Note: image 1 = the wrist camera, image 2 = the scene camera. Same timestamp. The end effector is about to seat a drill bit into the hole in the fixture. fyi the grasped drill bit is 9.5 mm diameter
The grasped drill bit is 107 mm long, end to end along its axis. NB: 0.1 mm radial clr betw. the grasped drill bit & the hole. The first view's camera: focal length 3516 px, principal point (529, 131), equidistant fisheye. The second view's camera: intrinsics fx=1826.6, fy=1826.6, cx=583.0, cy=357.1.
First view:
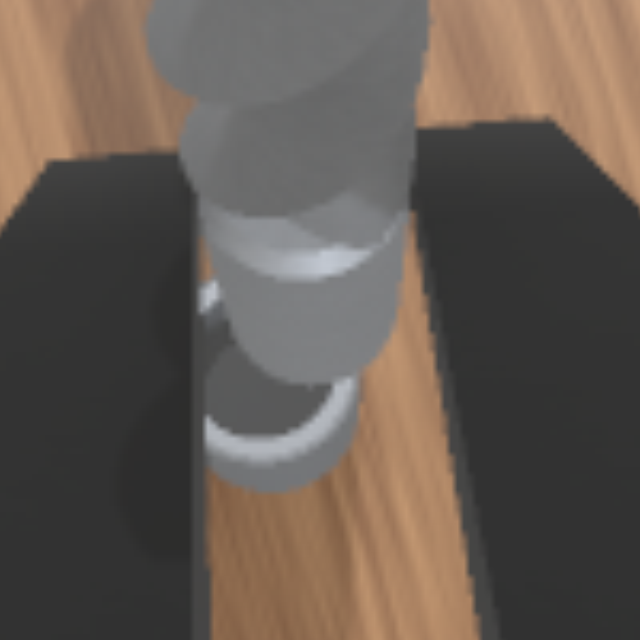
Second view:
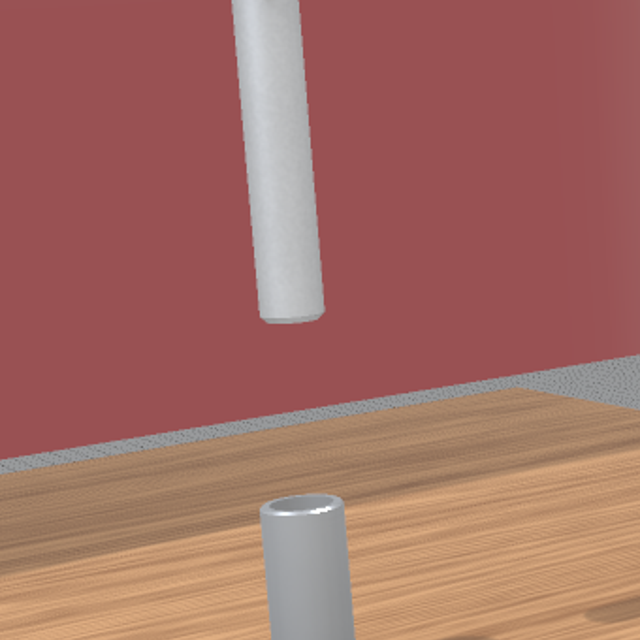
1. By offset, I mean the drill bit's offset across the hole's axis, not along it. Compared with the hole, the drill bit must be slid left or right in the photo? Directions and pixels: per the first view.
Left
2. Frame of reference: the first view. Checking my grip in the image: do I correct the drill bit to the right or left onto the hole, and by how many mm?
Left, 3.6 mm
